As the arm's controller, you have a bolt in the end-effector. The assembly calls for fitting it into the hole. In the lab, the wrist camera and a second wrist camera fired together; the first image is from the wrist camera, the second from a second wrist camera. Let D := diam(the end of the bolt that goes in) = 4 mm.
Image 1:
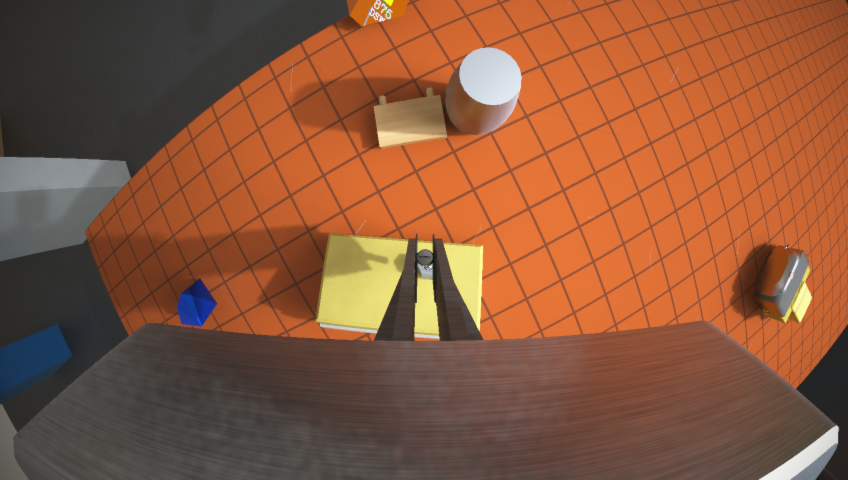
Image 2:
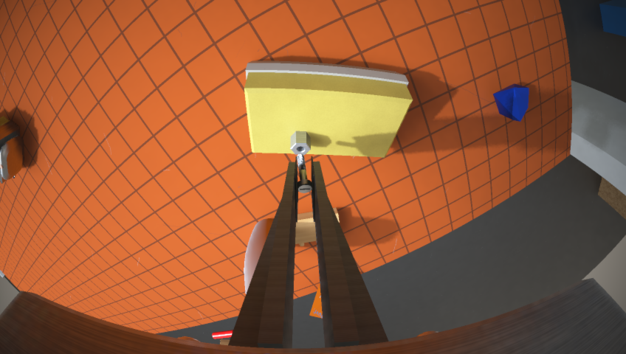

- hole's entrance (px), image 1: [428, 265]
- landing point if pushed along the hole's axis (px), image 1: [428, 269]

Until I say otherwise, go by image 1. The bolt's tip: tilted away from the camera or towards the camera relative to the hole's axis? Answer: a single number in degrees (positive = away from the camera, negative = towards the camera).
6
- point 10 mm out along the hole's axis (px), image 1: [428, 260]
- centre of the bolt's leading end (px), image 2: [300, 156]
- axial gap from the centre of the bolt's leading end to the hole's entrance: 6.5 mm
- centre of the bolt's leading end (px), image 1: [428, 266]
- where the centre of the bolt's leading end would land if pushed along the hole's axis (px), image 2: [300, 147]
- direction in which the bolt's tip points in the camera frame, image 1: [0.09, 0.23, 0.97]

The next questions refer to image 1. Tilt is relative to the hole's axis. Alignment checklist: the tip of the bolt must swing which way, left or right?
left

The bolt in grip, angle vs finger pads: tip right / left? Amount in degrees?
right, 5°
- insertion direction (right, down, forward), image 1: [0.00, 0.32, 0.95]
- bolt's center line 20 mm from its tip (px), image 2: [304, 185]
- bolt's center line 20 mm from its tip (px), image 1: [425, 258]

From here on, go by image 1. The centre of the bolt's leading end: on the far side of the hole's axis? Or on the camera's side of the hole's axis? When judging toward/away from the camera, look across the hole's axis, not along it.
camera's side

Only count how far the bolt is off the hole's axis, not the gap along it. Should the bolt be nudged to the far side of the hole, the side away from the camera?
Yes
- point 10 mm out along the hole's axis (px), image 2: [300, 163]
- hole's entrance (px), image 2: [300, 149]
